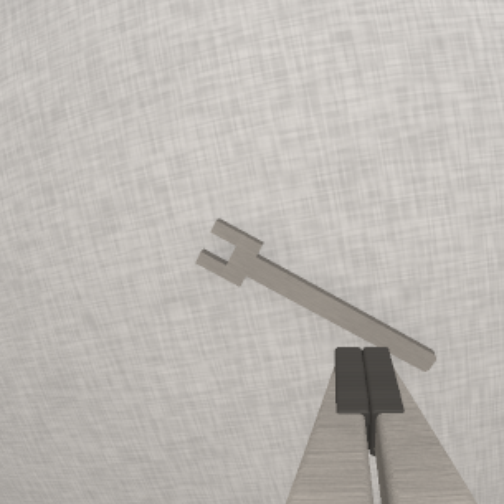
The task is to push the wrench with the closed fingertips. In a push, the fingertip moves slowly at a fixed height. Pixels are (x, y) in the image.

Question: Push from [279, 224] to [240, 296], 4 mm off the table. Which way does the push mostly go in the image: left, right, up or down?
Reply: down

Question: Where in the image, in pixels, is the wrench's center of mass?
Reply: [313, 298]

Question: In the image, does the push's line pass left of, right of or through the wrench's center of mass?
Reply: Left of it

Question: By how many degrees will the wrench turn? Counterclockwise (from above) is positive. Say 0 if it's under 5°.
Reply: 27
